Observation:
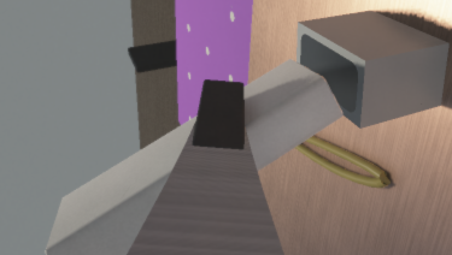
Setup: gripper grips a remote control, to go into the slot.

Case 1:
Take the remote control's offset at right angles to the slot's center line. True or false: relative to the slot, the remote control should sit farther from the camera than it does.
True

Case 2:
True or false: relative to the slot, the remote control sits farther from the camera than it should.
False

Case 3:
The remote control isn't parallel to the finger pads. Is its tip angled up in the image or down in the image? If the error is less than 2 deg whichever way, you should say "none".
Up

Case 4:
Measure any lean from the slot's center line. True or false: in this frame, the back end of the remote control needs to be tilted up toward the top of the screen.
True

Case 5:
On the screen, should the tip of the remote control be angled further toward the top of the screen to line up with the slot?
No

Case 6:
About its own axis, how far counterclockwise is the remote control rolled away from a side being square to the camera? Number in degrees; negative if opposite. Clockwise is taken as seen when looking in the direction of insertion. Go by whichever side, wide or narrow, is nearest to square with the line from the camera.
-23

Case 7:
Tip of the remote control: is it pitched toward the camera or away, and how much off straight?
Toward, 17°

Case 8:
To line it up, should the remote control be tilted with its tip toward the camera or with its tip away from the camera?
Tilt it 17° with its tip away from the camera.

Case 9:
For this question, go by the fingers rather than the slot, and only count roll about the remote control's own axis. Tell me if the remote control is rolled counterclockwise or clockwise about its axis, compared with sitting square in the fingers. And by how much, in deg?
Counterclockwise, 14 deg

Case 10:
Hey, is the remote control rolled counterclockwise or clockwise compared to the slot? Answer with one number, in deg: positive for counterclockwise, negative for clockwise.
15

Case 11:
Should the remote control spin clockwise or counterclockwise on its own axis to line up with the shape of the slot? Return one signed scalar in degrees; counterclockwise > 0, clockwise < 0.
-15
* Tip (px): (315, 84)
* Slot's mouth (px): (326, 70)
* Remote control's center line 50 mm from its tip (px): (175, 172)
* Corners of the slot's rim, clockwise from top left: (301, 31), (359, 66), (355, 116), (299, 74)
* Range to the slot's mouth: 16.0 cm
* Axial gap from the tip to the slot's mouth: 10 mm
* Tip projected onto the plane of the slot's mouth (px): (341, 78)
